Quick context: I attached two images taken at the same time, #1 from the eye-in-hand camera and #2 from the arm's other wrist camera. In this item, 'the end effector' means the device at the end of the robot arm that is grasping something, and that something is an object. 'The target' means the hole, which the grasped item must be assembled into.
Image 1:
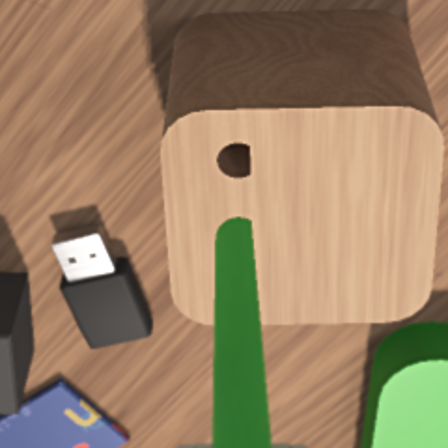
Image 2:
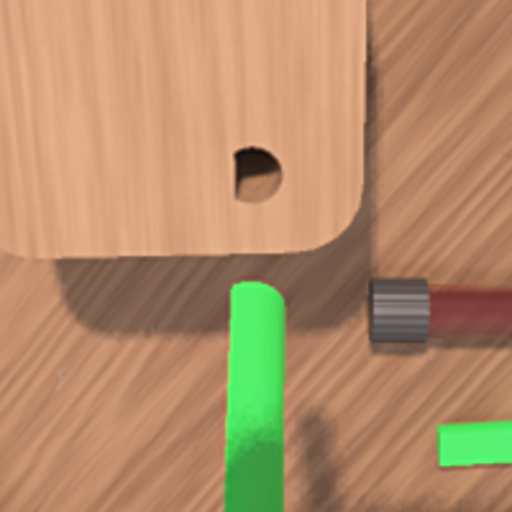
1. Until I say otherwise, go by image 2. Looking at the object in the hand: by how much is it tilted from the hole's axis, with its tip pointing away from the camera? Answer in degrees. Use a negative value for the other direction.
-18
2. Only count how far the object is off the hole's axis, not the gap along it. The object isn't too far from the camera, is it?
Yes, it is.
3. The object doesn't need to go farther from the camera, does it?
No, it doesn't.
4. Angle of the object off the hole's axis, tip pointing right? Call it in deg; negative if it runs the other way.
1
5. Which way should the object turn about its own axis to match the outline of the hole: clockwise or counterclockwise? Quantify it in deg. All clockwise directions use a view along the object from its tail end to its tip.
Counterclockwise, 1°
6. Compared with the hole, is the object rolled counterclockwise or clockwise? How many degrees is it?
Clockwise, 1°
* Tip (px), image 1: (238, 239)
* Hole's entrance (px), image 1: (238, 160)
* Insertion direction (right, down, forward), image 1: [0.00, -0.49, 0.87]
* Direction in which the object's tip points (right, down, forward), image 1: [-0.02, -0.20, 0.98]
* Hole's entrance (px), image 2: (252, 175)
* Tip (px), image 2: (251, 306)
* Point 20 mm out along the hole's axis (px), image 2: (253, 238)
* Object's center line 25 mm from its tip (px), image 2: (247, 486)
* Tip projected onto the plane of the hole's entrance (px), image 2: (250, 206)
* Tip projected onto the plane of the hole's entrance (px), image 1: (239, 140)
